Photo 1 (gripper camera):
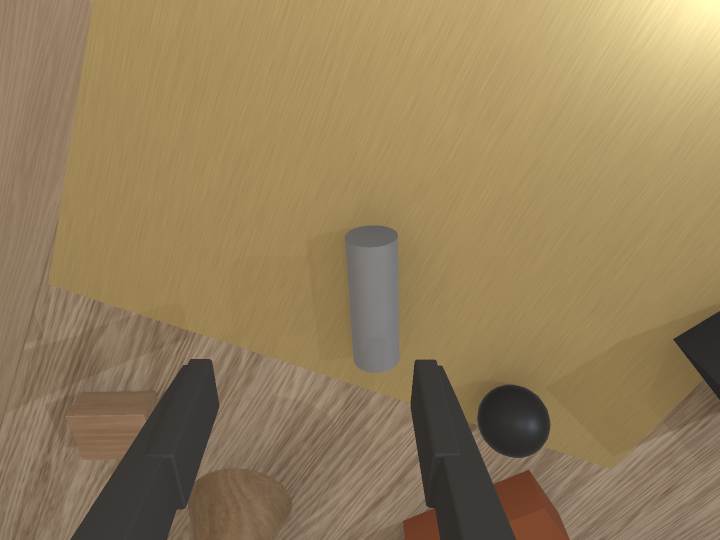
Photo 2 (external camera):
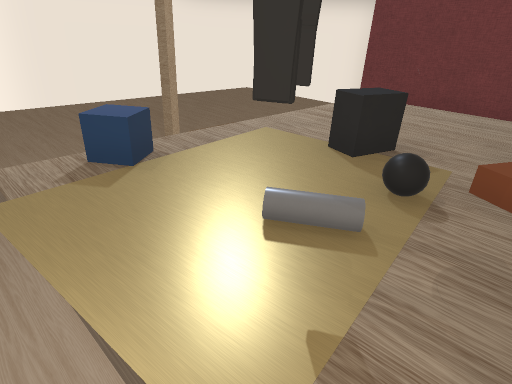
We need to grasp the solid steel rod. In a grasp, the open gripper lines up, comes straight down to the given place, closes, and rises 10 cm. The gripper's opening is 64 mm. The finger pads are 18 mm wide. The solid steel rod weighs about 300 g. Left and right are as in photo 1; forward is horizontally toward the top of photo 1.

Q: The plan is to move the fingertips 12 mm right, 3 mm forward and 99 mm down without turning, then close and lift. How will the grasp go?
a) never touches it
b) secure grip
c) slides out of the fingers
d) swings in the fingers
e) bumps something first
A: b

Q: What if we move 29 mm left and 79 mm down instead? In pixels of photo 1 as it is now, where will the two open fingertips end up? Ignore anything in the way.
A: (195, 270) and (331, 271)

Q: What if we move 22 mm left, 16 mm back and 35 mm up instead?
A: (110, 517) and (343, 515)

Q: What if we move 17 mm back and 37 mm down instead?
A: (244, 354) and (399, 354)
